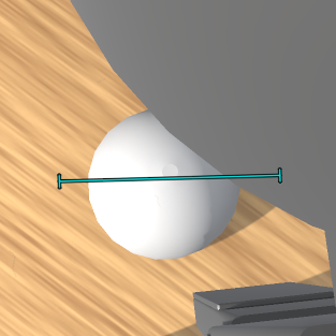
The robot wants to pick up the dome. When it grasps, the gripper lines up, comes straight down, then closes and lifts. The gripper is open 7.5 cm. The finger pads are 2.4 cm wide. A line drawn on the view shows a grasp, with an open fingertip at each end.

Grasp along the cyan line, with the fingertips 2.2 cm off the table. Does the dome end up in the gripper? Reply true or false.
false
